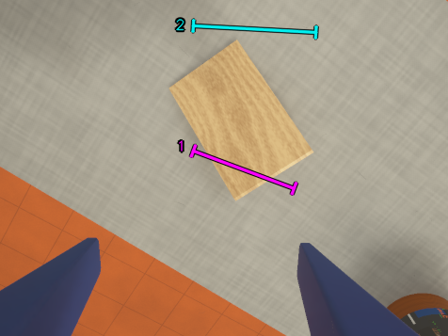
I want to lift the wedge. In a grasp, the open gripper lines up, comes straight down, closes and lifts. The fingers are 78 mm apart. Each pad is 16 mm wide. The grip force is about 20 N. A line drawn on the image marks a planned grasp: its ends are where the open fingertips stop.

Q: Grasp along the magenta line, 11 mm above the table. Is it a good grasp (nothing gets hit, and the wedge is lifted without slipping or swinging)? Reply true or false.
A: false
